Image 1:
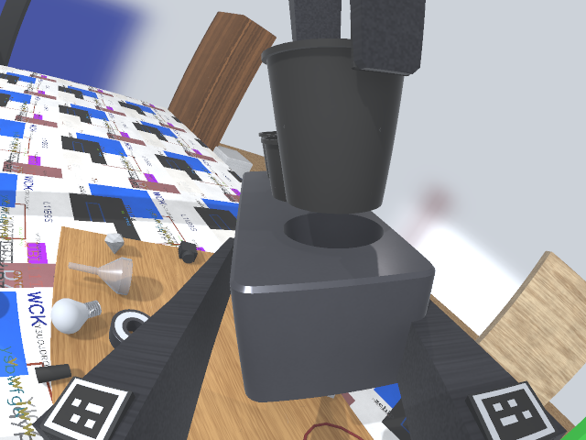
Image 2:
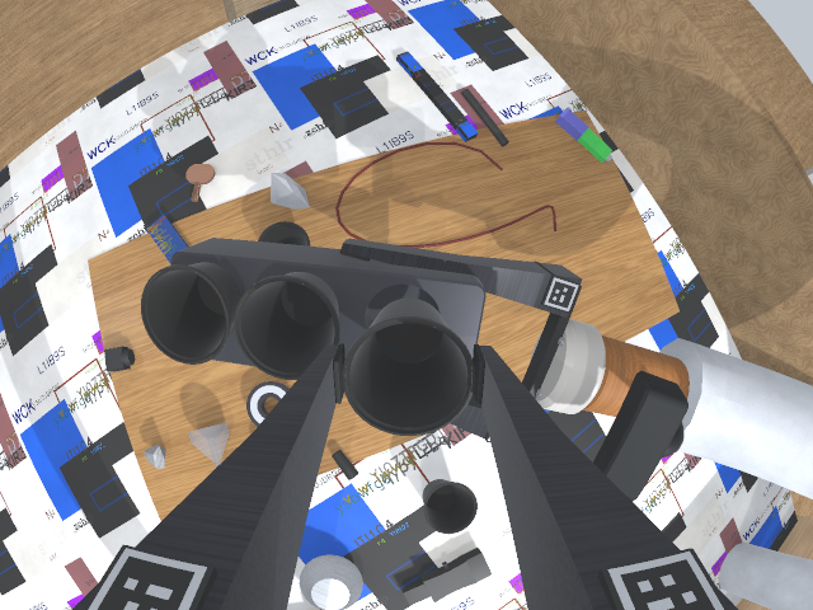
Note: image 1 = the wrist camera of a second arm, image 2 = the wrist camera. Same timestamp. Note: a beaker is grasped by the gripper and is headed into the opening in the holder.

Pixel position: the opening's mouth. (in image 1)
(333, 227)
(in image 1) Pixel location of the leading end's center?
(334, 199)
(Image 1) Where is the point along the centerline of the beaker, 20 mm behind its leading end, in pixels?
(335, 140)
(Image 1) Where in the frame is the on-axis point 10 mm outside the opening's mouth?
(334, 201)
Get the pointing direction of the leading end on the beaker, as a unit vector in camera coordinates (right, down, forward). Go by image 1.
[0.01, 0.94, 0.34]
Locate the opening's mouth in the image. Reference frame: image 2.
(402, 321)
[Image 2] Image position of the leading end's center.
(409, 332)
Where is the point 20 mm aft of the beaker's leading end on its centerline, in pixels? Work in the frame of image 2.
(409, 349)
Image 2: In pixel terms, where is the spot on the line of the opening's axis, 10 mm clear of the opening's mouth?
(402, 328)
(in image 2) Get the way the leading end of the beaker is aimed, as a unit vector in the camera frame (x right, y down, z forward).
[0.01, -0.32, 0.95]
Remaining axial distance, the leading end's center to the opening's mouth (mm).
11.6 mm
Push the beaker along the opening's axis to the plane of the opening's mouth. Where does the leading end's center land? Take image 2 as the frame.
(409, 323)
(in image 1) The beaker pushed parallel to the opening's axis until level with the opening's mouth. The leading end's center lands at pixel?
(333, 230)
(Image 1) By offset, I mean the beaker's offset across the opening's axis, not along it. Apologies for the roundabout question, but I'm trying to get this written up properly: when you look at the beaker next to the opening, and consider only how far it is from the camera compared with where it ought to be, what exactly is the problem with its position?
It's too close to the camera
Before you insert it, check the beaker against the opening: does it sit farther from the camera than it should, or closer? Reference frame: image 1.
Closer
